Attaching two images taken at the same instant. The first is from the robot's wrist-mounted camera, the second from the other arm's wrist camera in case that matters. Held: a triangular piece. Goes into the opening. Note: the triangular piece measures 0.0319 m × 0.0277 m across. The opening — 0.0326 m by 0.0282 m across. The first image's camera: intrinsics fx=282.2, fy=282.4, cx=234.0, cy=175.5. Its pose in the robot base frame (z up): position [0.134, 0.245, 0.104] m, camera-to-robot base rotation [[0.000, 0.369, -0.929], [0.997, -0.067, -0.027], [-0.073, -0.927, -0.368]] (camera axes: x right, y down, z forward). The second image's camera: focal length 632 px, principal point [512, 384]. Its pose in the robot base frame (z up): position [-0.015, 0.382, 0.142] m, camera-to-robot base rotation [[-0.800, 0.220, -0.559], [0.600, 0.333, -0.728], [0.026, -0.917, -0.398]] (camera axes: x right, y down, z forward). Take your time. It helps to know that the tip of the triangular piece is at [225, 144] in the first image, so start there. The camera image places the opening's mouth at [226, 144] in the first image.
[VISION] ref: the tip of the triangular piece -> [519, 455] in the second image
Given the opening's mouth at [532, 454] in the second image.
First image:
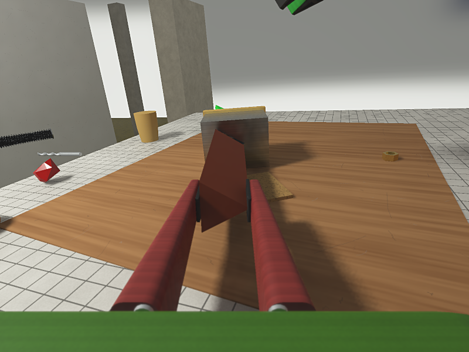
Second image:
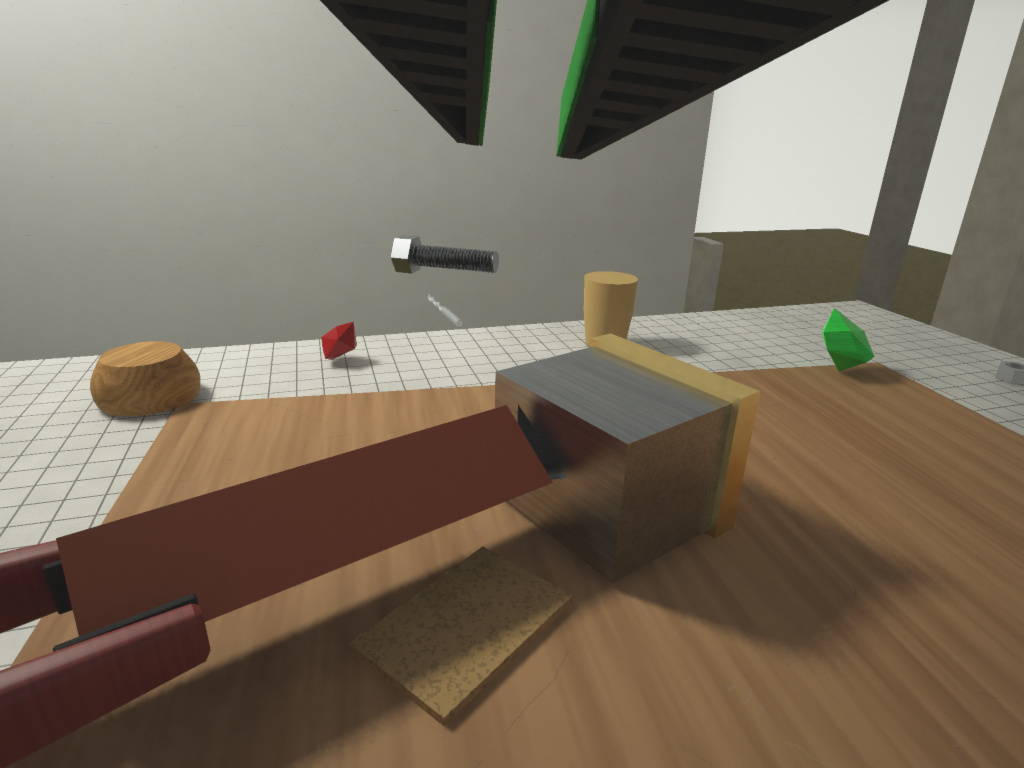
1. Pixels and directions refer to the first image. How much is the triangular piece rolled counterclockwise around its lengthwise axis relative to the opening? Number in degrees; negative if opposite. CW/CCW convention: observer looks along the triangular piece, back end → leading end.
-4
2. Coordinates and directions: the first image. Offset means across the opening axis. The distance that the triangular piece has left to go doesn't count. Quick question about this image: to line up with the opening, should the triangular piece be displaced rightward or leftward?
It should be displaced rightward.
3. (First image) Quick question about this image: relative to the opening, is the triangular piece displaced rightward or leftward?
It's displaced leftward.
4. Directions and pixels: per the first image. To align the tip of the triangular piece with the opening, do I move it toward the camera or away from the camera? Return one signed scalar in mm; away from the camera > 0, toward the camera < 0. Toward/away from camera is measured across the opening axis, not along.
1
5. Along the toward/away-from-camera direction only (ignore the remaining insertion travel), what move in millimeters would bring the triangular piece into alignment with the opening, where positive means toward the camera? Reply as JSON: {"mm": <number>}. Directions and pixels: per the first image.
{"mm": -1}
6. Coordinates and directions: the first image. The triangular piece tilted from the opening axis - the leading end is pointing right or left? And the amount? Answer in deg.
0°
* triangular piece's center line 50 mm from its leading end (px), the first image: [223, 161]
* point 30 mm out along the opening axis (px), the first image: [225, 153]
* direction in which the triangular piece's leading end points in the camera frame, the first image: [0.00, -0.37, 0.93]
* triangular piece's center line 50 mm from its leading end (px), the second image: [389, 502]
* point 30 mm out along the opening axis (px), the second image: [461, 480]
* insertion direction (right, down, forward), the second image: [0.80, -0.22, 0.56]
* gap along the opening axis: 5 mm
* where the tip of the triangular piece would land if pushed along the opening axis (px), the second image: [531, 451]
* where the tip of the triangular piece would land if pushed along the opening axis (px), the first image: [225, 143]
